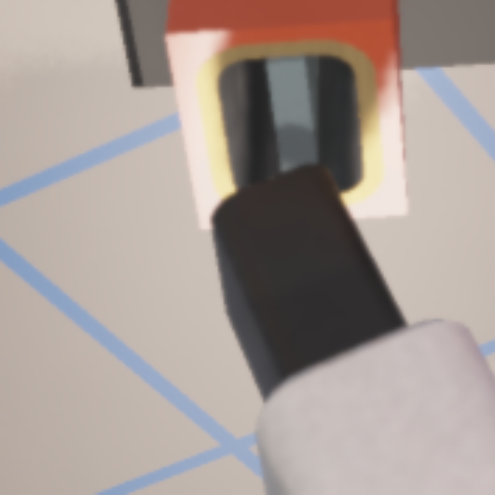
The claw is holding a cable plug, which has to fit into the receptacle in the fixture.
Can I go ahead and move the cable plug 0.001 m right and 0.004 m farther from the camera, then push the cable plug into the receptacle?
No. That move goes the wrong way. Tilt the cable plug's tail end 21.6° left and 2.4° farther from the camera, pivoting on its tip. Shift the cable plug 0.001 m right and 0.004 m closer to the camera. Then slide it straight in.
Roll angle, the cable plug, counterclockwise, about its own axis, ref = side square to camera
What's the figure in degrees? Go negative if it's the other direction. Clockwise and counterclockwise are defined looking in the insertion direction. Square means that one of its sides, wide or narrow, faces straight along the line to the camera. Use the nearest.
-10.3
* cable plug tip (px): (275, 241)
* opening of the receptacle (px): (292, 129)
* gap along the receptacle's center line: 0.004 m
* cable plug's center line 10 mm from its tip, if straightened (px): (271, 423)
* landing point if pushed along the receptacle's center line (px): (277, 183)
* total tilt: 21.7°
